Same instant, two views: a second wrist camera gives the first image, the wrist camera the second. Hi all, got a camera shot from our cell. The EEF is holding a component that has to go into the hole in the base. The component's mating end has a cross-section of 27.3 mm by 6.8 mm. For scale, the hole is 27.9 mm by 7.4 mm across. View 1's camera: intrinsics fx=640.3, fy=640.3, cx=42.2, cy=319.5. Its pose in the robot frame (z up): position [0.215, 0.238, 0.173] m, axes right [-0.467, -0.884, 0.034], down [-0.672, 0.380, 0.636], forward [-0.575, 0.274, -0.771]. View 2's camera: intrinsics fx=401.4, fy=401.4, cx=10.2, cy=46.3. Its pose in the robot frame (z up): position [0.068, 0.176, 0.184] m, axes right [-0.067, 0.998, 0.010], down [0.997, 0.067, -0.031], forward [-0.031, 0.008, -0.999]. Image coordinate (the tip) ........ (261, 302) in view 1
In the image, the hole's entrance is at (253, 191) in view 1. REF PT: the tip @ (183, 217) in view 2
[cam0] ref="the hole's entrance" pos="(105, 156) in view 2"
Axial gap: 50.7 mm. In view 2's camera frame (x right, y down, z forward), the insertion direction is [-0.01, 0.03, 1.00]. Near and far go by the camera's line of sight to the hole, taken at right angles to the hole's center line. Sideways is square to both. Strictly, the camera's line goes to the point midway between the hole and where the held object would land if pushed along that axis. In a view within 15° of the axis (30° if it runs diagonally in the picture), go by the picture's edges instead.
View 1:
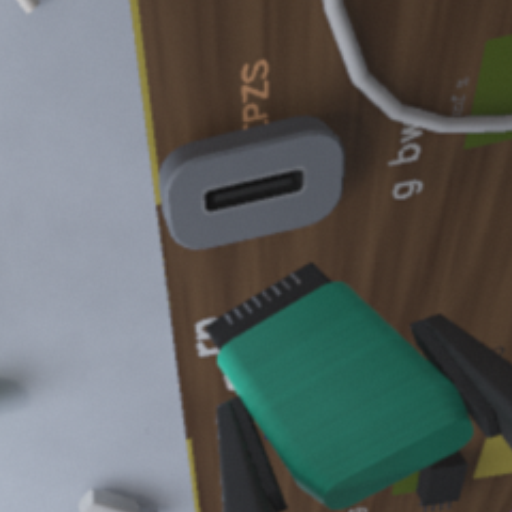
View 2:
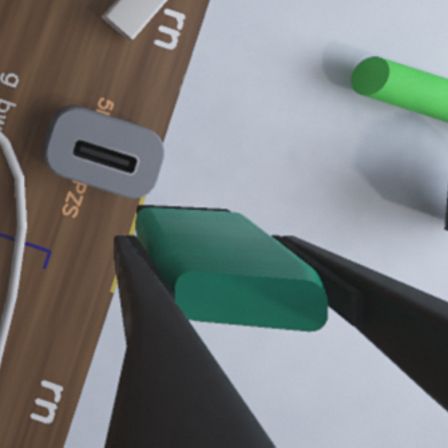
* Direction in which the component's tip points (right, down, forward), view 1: [-0.21, -0.59, 0.78]
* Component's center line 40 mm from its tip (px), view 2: (233, 281)
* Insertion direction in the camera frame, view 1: [-0.03, -0.64, 0.77]
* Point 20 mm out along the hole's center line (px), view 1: (275, 227)
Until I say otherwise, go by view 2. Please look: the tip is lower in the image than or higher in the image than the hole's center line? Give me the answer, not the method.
Lower
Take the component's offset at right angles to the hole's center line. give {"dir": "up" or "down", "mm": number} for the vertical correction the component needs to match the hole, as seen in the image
{"dir": "up", "mm": 6.2}
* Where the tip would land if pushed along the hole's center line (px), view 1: (208, 193)
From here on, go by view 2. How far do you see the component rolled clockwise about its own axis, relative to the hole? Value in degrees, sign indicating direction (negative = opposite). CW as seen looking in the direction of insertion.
-17.6
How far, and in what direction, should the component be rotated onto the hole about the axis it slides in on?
17.6 degrees clockwise
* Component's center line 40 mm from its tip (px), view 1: (370, 433)
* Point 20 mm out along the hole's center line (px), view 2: (118, 169)
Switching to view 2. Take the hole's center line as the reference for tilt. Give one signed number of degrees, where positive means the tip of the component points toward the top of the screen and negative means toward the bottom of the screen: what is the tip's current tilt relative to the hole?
-3.6
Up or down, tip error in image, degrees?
Down 3.6°
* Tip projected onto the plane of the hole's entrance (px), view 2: (131, 171)
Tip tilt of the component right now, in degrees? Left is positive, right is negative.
-9.8°
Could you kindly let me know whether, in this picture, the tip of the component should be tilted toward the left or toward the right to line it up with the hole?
The tip should be tilted toward the left.
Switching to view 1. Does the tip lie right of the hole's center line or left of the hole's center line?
Left
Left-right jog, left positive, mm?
-10.9 mm
